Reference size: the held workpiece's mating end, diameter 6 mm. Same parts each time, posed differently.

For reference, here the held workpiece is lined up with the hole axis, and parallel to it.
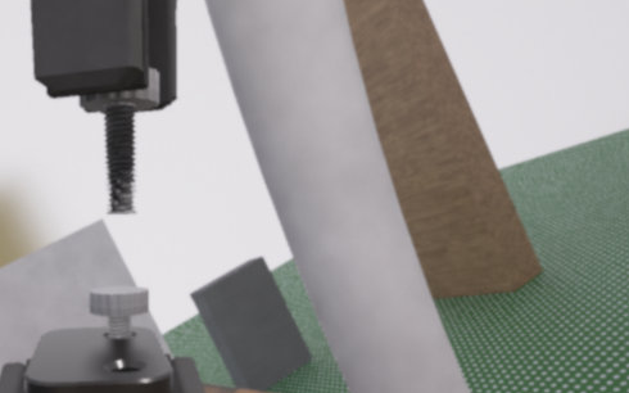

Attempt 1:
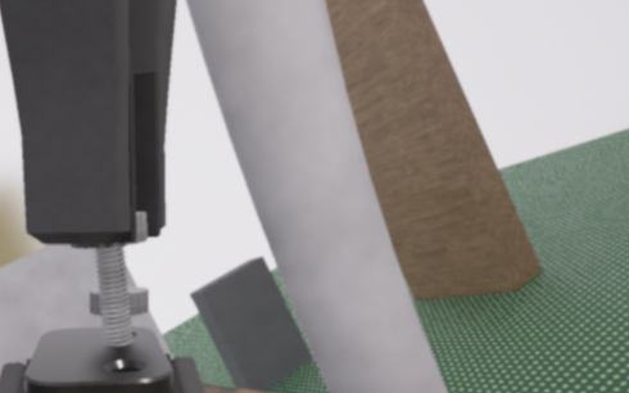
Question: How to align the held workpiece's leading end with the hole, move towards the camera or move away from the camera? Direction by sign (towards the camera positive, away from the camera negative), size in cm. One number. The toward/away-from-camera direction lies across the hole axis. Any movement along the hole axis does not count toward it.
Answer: 0.0
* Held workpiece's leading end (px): (118, 342)
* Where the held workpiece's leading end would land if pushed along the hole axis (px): (118, 365)

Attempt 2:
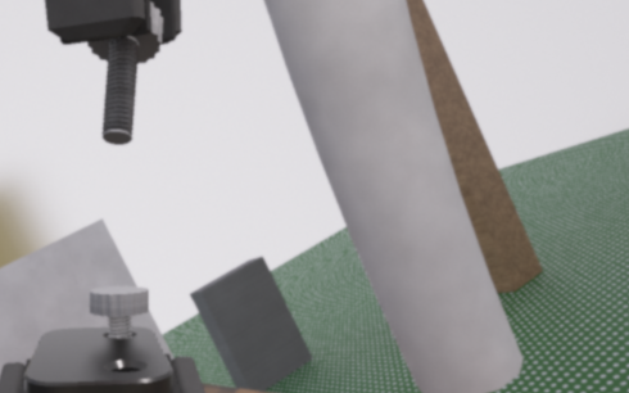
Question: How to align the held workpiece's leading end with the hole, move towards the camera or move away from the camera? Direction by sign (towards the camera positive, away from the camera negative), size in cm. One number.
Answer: 0.4
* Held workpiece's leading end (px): (116, 138)
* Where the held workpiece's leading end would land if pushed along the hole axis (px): (122, 361)

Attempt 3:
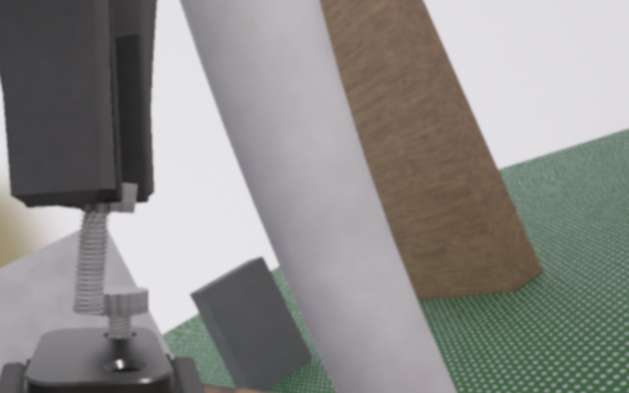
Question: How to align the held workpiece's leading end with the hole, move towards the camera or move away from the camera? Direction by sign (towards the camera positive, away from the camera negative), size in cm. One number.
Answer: 0.0
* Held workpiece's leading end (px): (87, 311)
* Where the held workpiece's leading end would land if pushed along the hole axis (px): (89, 366)

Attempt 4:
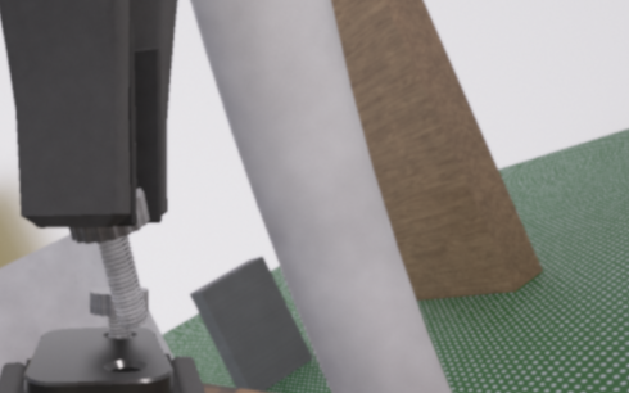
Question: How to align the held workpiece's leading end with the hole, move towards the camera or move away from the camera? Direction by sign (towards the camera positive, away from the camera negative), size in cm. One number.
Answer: 0.2
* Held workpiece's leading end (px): (133, 320)
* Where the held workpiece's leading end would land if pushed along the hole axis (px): (134, 363)
